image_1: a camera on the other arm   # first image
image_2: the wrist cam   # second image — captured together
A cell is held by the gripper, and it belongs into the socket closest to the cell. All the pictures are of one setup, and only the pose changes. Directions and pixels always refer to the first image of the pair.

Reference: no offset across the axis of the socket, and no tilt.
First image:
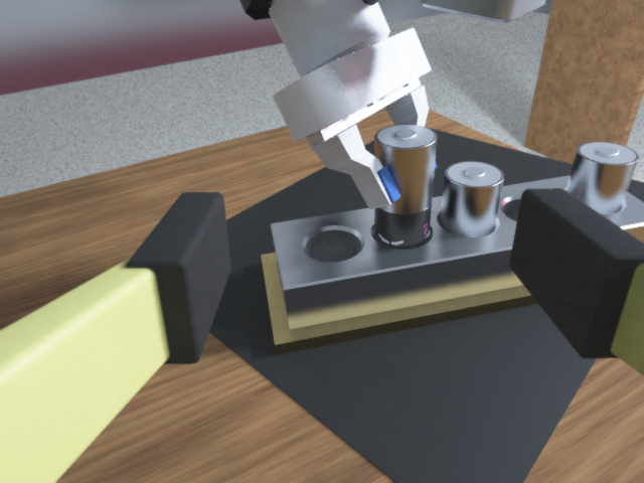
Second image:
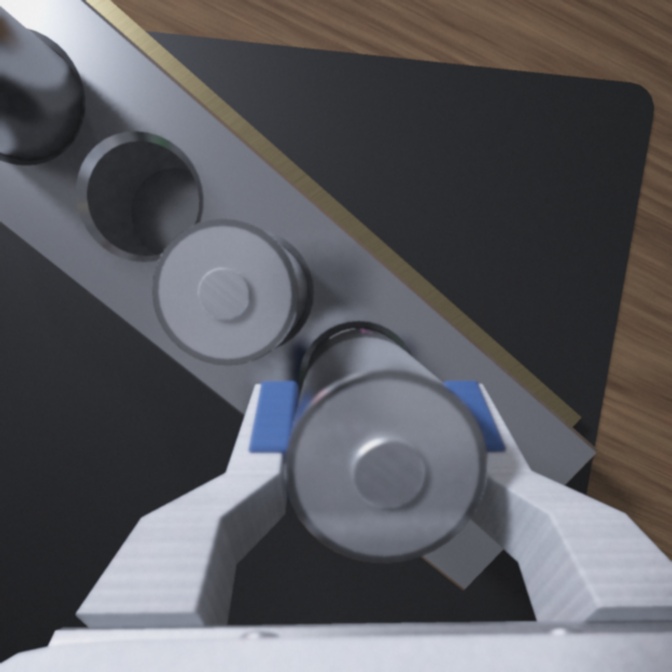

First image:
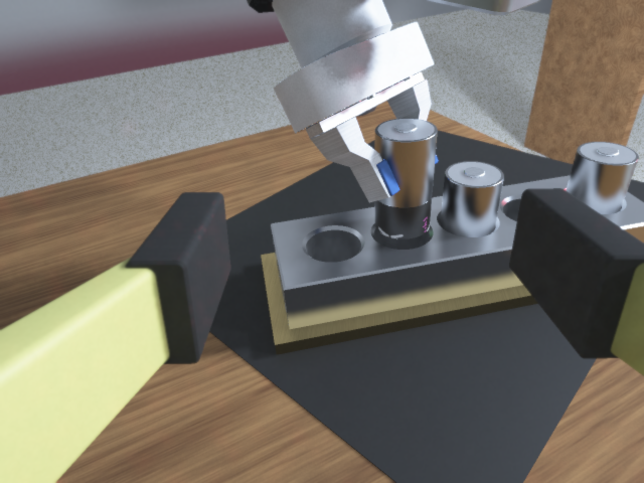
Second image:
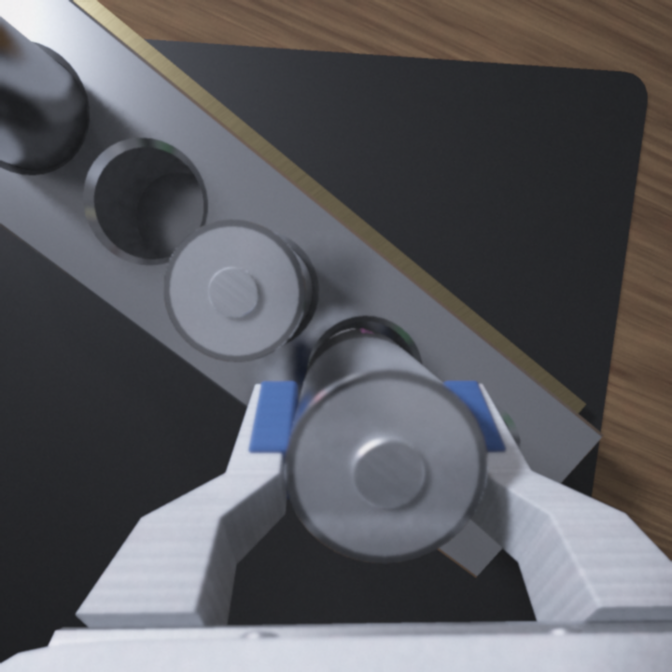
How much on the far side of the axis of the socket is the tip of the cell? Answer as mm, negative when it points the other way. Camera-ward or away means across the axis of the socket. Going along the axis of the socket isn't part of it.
2.9
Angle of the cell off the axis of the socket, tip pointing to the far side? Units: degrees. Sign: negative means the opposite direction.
0
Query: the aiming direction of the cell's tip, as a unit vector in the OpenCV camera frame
[0.06, 0.81, 0.58]
